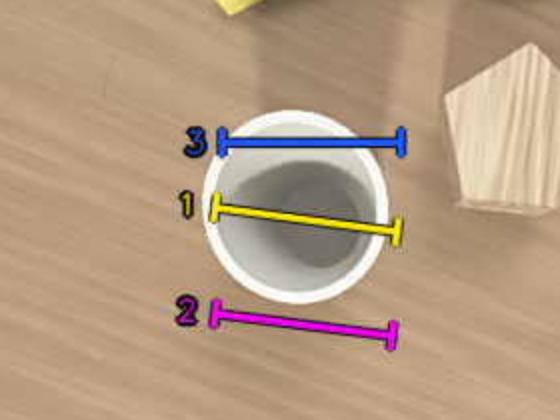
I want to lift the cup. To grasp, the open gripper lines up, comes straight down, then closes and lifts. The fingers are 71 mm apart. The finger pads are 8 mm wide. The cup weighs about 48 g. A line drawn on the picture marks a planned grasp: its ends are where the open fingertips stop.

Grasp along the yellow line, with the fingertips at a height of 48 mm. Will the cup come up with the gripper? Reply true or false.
true
